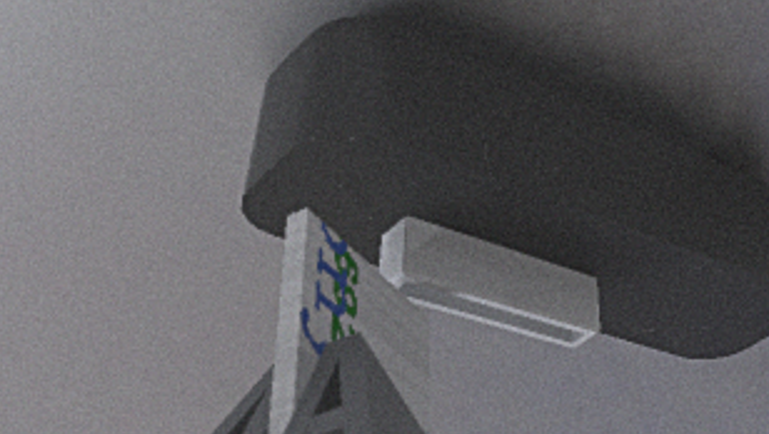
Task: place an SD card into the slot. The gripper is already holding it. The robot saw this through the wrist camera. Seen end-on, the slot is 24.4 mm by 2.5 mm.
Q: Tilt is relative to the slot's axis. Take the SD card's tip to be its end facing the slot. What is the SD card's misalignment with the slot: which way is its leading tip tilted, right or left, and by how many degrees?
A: Left, 4.0 degrees
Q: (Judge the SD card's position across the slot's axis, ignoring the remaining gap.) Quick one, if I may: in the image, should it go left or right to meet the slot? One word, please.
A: right
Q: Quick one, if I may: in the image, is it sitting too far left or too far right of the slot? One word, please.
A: left
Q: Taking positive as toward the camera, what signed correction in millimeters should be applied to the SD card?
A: -13 mm
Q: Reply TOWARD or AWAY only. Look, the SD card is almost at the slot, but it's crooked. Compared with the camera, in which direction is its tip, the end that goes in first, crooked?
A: AWAY
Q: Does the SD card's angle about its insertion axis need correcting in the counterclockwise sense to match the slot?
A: Yes.
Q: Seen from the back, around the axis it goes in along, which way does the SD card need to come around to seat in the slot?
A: Counterclockwise
